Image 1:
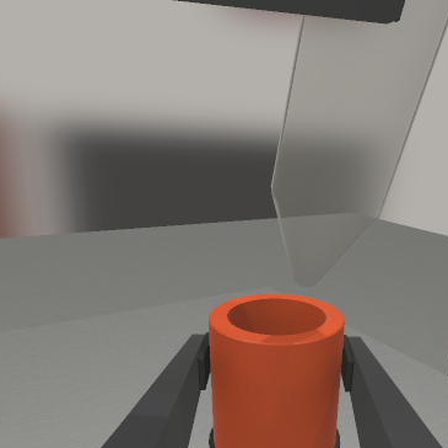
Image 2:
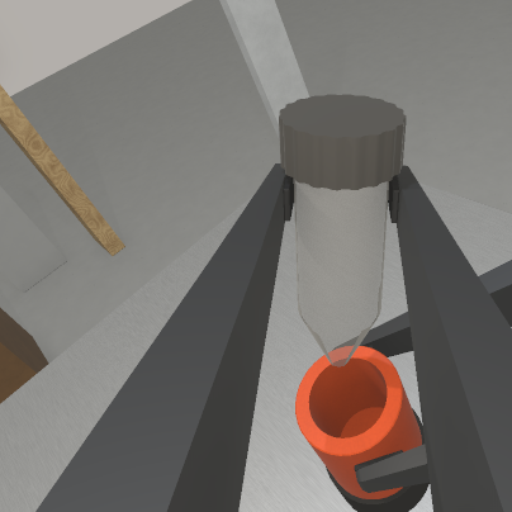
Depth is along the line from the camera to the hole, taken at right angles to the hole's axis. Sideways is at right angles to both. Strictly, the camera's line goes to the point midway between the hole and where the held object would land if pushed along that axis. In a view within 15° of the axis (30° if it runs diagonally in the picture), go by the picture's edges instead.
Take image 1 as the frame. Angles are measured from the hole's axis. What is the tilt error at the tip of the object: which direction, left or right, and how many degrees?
Left, 9.9°
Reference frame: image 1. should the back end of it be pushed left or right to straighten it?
left
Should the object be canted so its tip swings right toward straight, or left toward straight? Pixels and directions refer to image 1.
Right
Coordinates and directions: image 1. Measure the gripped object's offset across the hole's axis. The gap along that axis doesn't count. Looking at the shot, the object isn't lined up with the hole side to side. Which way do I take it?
Left
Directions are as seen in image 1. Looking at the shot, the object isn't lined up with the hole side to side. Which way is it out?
Right
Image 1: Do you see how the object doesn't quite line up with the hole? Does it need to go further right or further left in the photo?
It needs to go further left.
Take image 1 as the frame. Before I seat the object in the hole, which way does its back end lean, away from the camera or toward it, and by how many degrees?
Toward the camera, by 18.0 degrees.
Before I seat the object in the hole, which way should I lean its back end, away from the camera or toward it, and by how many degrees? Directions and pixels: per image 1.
Away from the camera, by 18.0 degrees.
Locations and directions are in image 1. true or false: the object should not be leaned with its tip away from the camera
true
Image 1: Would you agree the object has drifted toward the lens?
Yes
